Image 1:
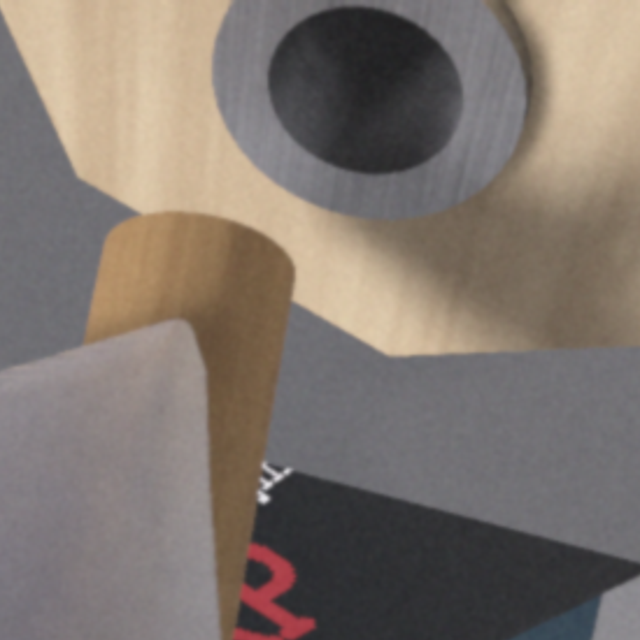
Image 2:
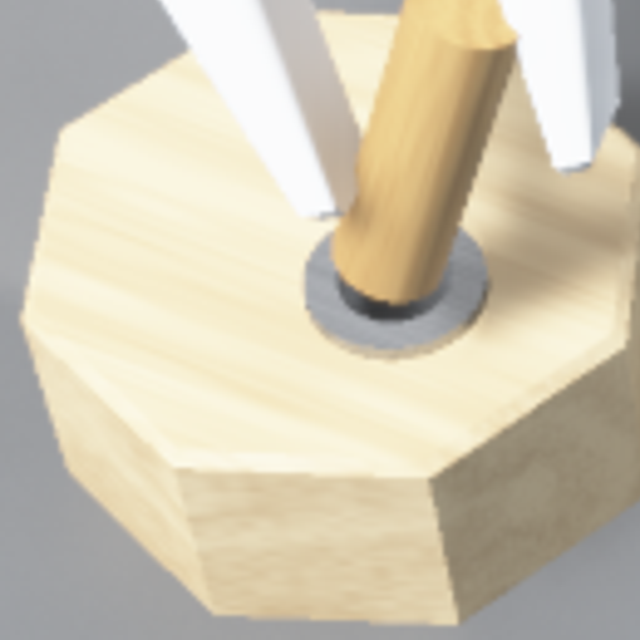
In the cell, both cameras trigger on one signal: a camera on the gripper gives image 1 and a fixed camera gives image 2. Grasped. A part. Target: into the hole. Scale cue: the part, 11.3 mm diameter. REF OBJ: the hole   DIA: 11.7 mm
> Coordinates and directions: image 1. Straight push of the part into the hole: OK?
No. Swing the part's rear end 11.5° left and 15.1° towards the camera, pivoting on its tip. Move the part 5 mm right and 6 mm towards the camera. Then guide it straight in.
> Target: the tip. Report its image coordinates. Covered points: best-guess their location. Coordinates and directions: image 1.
(199, 264)
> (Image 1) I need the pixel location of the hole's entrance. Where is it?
(363, 94)
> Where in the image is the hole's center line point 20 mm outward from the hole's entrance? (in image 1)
(267, 329)
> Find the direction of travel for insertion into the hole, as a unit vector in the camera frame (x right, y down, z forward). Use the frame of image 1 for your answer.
[0.34, -0.79, 0.51]
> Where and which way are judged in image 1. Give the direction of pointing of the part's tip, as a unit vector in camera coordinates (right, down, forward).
[0.19, -0.94, 0.27]
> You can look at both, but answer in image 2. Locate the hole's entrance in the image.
(394, 277)
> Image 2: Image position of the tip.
(388, 256)
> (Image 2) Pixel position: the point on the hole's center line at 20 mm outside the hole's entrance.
(367, 145)
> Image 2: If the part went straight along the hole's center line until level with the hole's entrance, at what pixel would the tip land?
(404, 334)
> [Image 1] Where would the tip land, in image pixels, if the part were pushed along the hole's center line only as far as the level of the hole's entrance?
(258, 133)
